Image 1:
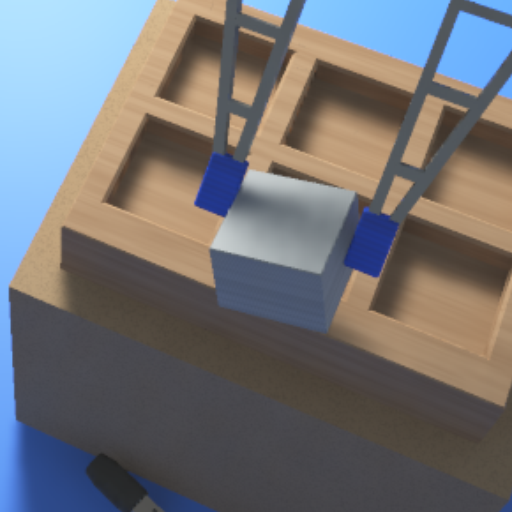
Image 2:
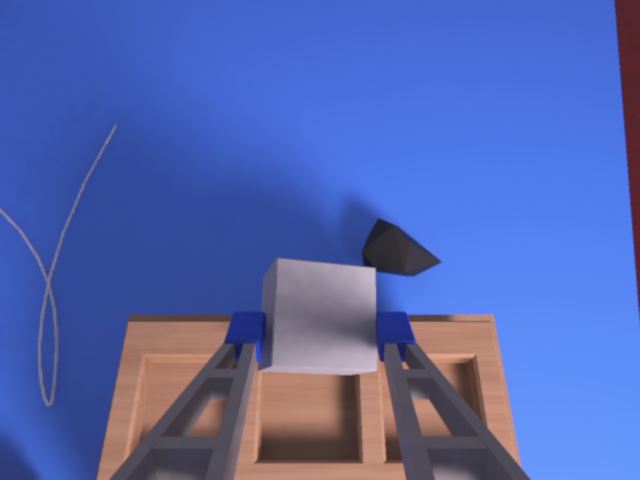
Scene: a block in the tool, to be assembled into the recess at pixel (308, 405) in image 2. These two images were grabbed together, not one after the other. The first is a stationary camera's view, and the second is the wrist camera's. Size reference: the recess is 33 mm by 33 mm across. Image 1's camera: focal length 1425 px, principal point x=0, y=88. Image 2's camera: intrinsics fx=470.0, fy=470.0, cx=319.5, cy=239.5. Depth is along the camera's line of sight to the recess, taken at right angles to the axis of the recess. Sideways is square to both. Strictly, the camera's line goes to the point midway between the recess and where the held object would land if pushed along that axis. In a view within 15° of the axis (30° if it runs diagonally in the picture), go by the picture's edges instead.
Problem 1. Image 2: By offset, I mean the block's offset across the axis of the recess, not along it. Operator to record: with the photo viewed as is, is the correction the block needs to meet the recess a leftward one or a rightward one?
Rightward
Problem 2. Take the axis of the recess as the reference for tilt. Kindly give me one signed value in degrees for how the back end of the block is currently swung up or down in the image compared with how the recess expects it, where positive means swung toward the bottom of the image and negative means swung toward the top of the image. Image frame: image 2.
+9°
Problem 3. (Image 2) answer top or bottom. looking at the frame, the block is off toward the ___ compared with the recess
top
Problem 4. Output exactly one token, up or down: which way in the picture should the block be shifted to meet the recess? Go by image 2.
down
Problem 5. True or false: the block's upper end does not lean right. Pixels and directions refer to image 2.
false
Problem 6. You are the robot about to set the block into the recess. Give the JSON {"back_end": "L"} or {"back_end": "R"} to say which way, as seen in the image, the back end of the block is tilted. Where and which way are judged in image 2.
{"back_end": "R"}
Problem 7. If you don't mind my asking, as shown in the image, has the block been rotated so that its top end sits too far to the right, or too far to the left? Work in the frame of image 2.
Its top end sits 16° too far to the right.
